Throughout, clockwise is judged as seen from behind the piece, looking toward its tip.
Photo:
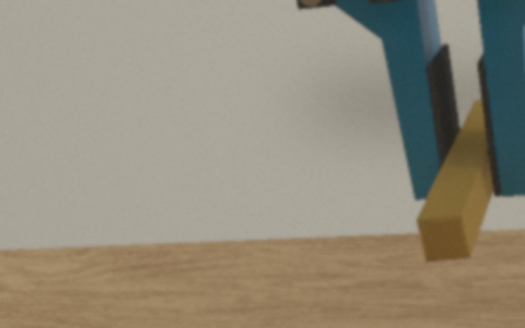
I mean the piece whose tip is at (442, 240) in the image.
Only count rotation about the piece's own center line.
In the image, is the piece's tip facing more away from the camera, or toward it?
Toward
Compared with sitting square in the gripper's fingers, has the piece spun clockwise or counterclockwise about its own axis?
Clockwise
